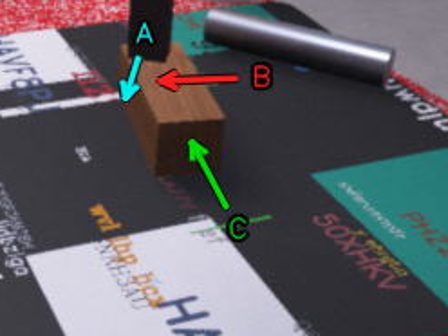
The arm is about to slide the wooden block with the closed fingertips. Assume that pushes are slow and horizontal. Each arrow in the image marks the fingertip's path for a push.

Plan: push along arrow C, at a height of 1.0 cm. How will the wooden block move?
It slides along with almost no turn.
